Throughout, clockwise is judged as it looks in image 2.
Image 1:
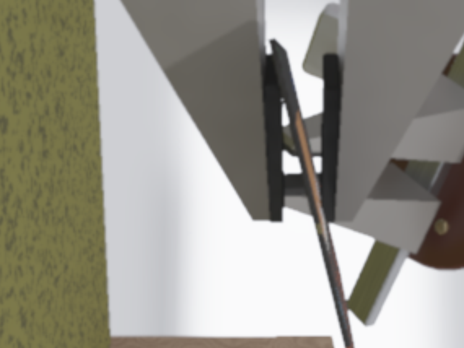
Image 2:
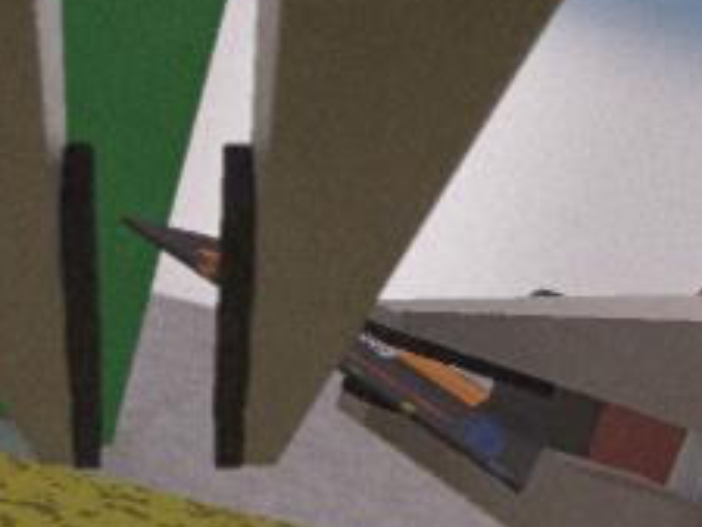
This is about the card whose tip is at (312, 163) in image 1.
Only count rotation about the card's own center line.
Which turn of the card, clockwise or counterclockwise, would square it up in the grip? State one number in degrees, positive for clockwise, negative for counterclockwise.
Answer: -14
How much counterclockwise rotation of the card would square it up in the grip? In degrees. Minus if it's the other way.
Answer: 14
